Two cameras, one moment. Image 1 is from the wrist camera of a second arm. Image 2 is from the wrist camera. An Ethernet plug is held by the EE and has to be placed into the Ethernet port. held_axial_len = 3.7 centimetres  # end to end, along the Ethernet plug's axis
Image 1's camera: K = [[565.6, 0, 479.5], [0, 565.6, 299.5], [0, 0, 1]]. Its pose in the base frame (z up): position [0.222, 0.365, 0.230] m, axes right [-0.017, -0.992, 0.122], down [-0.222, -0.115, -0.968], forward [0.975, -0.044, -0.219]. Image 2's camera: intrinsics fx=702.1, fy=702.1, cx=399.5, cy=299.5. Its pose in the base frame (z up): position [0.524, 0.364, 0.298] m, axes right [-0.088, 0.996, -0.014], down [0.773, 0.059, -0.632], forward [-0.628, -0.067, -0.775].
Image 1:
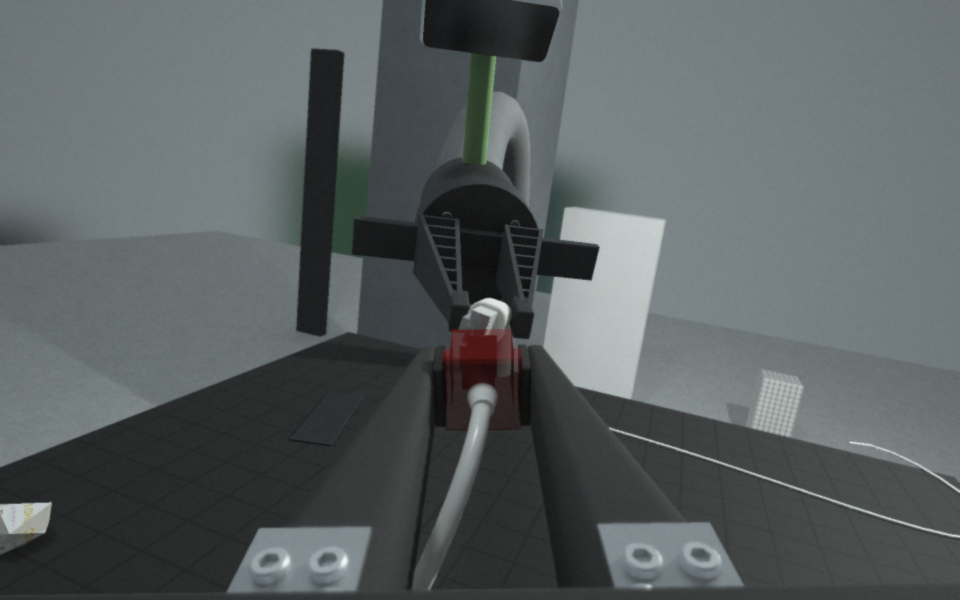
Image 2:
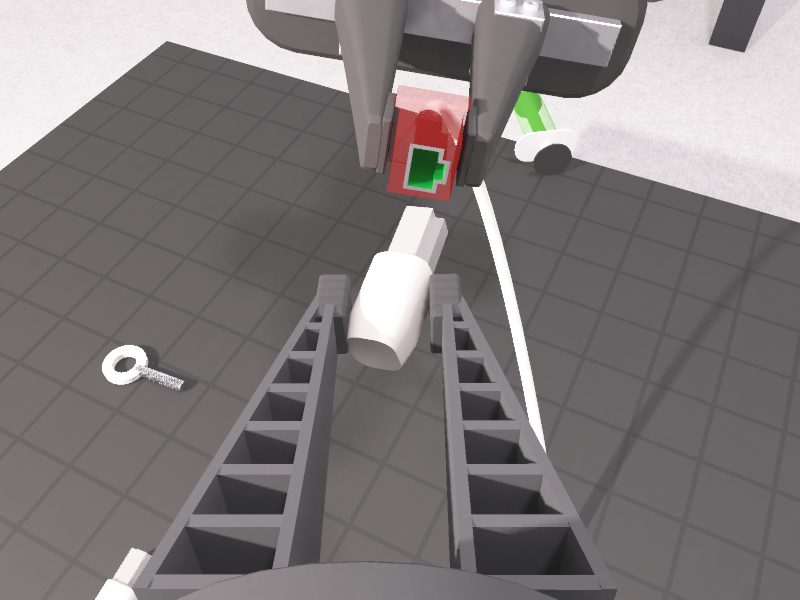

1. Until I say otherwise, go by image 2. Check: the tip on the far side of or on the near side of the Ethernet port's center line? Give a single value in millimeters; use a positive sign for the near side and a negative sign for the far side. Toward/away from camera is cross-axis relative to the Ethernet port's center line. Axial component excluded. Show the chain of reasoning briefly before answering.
Image 2: tip at [424, 222], Ethernet port at [423, 169]
Image 1: tip at [475, 329], Ethernet port at [481, 356]
Let g be the gap along the axis, d the offset away from image 2's camera, and s the offset to the right in image 2
s ≈ 1.9 mm
In image 2 it looks 12.5 mm out along the axis: 0.55 g + 0.83 d - 0.01 s = 12.5
In image 1 it looks 9.2 mm out along the axis: 0.43 g - 0.9 d + 0.06 s = 9.2
Solving: g = 22.1 mm, d = 0.5 mm
So: -0.5

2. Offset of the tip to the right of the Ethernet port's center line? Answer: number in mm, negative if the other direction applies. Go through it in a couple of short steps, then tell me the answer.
Tip at [424, 222], Ethernet port at [423, 169]
Gap along the axis ≈ 22.0 mm
Pushed straight in, it lands at [430, 171]
Its miss has a component of 7.4 px right
Scale that way ≈ 3.82 px/mm
Offset = 7.4 / 3.82 = 1.9 mm
So: 1.9

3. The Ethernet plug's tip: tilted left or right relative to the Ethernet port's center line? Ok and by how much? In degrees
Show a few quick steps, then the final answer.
Tip at [424, 222]
30 mm back along its center line: [384, 326]
If it were straight, that would be at [415, 310]
The difference has a component of 29.5 px left
At about 4.68 px/mm, that's 29.5 / 4.68 = 6.3 mm
Its rear end leans asin(6.3 / 30) = 12° that way, so its tip points right
So: 12° right

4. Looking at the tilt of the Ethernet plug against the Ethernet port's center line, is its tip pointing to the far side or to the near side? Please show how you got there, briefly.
If it were straight, the Ethernet plug would be seen about 38° from end-on
It's seen about 53° from end-on
Its rear end leans 53 - 38 = 15° to the far side, so its tip points to the near side
So: near side

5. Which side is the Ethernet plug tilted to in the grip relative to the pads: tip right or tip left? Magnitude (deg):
18° right

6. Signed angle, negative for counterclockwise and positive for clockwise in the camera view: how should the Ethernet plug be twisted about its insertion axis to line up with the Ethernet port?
19°
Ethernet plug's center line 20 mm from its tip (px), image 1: [486, 322]
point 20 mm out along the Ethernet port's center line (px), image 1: [481, 330]
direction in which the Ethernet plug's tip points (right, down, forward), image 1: [-0.19, 0.08, -0.98]
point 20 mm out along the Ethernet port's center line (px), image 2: [417, 215]
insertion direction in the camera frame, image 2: [0.09, -0.69, 0.72]
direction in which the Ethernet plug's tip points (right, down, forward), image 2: [0.31, -0.81, 0.50]
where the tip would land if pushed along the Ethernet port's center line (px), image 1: [475, 357]

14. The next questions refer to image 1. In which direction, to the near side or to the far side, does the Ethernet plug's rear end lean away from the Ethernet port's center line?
far side
